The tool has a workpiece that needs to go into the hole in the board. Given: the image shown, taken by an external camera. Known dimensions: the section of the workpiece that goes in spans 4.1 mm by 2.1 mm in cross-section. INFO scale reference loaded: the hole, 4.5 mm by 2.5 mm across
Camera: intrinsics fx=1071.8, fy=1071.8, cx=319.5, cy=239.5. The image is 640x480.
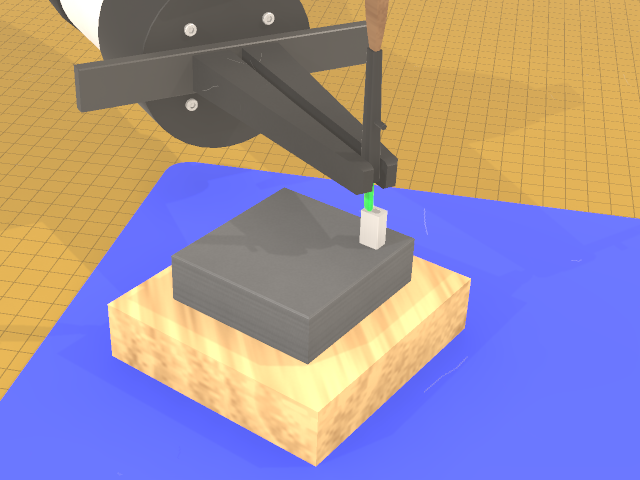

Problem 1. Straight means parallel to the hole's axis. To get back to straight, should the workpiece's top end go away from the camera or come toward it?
Away

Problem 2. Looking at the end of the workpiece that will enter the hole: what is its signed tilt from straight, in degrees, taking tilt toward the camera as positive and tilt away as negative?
-2°

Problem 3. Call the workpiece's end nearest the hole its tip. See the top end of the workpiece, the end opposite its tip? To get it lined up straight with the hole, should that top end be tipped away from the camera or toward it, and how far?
Away from the camera, 2 degrees.

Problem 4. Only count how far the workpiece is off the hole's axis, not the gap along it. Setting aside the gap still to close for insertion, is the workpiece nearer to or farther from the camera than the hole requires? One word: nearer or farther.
nearer

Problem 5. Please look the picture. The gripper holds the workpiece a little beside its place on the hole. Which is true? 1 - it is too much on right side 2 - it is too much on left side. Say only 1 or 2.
2

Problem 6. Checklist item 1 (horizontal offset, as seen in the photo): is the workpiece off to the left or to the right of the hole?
Left
